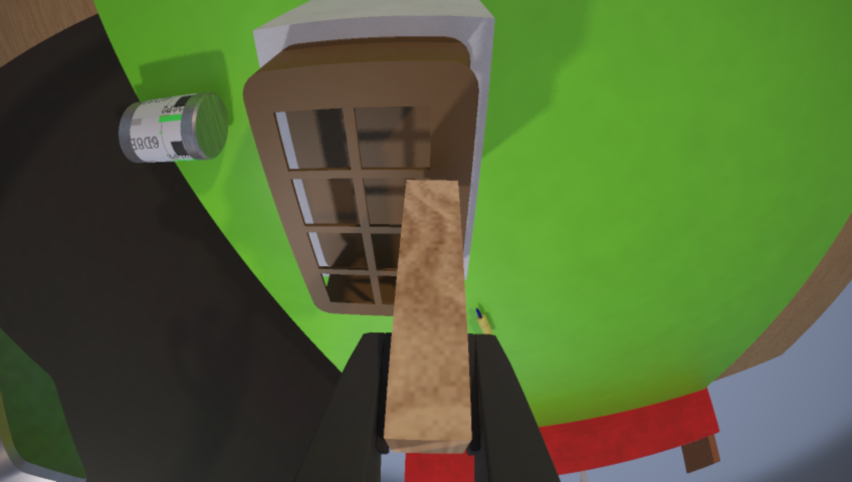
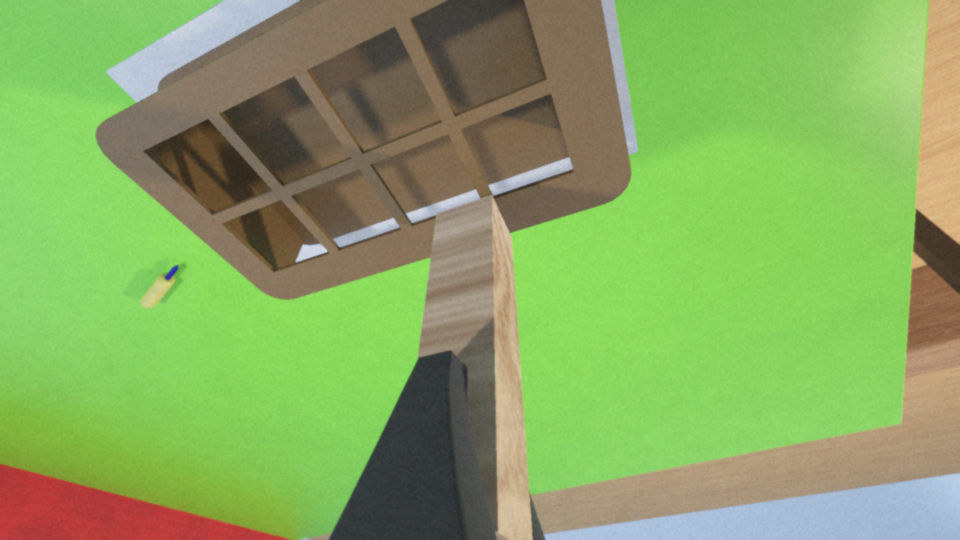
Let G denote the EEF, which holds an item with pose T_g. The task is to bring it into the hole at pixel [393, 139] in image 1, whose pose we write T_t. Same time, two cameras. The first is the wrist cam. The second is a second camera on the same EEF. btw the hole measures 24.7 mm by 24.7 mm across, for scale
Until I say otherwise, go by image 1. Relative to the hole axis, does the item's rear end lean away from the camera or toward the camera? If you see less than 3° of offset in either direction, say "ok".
ok

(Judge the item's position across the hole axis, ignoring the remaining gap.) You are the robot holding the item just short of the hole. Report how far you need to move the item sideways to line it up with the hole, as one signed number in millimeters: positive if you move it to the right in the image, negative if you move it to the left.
-14.9 mm

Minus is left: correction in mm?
-14.9 mm

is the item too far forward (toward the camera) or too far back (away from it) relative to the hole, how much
too far back, 17.4 mm

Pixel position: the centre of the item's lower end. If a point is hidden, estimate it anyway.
[432, 199]

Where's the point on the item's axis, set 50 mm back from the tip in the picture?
[429, 327]

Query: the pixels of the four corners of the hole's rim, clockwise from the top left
[353, 107], [430, 106], [430, 170], [361, 169]

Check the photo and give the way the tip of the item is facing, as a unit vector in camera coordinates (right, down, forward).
[0.02, -0.72, 0.70]

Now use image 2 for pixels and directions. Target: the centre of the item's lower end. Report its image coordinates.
[475, 225]

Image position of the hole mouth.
[519, 151]

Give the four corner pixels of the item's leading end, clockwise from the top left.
[436, 212], [491, 194], [511, 237], [460, 252]

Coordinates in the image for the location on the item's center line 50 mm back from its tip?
[471, 377]

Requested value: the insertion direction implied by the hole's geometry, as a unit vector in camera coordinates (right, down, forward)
[0.01, -0.71, 0.71]

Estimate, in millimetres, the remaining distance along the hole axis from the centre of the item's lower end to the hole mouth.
8.8 mm

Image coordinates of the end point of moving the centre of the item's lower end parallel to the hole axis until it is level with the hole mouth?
[475, 207]

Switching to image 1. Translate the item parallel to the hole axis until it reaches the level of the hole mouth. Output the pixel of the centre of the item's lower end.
[432, 184]
